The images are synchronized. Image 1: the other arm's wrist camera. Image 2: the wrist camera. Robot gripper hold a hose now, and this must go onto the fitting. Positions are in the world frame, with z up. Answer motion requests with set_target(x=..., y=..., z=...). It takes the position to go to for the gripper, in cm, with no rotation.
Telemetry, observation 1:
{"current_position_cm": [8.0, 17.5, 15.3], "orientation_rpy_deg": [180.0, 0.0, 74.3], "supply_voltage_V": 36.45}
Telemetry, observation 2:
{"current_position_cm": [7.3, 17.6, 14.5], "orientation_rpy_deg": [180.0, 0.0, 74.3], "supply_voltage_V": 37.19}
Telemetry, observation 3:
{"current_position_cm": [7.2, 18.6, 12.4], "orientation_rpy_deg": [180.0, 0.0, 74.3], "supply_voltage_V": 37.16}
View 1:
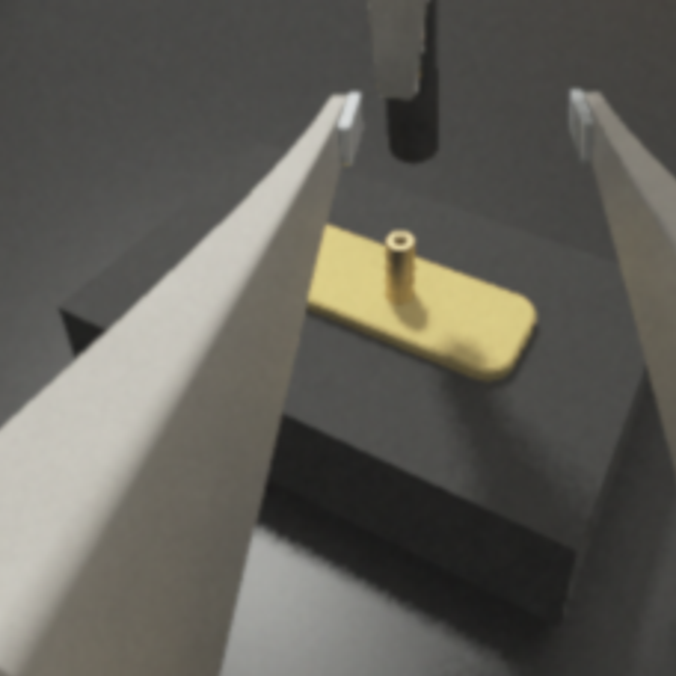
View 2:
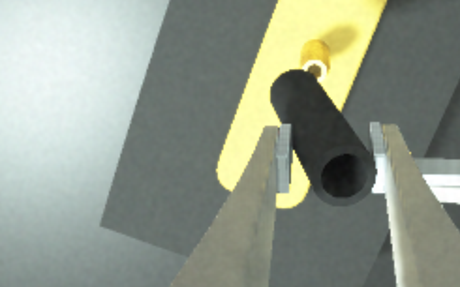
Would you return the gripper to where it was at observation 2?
set_target(x=7.3, y=17.6, z=14.5)
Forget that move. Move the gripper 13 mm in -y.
set_target(x=7.2, y=17.3, z=12.4)
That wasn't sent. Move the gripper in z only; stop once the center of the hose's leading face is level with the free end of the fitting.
set_target(x=7.2, y=18.6, z=9.8)
